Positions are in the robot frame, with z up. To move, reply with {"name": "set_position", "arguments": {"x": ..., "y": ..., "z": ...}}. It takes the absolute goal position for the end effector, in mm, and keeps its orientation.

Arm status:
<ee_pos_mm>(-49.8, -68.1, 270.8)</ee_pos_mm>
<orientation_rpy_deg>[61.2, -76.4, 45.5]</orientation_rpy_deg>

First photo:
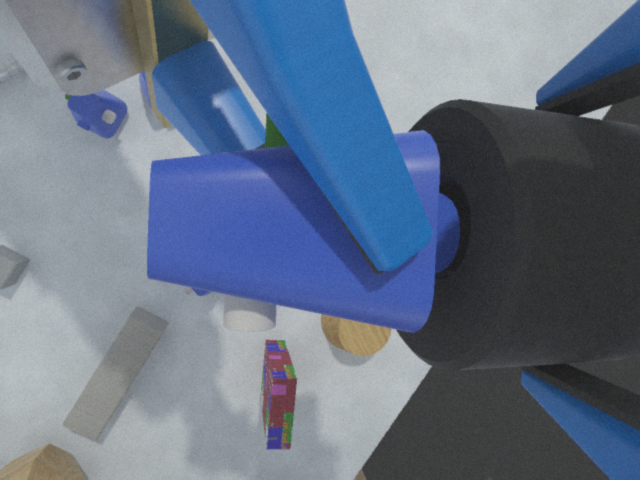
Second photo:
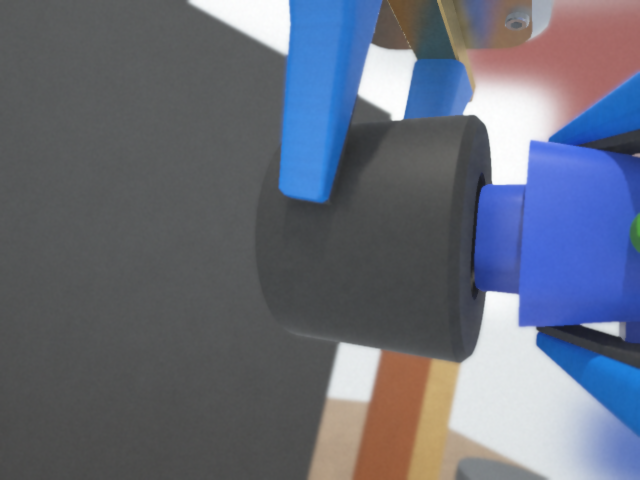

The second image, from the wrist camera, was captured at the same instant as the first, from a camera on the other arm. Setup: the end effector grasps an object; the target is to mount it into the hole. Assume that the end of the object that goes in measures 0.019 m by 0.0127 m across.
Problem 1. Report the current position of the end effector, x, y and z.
(-49.8, -68.1, 270.8)

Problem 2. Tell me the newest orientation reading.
[61.2, -76.4, 45.5]
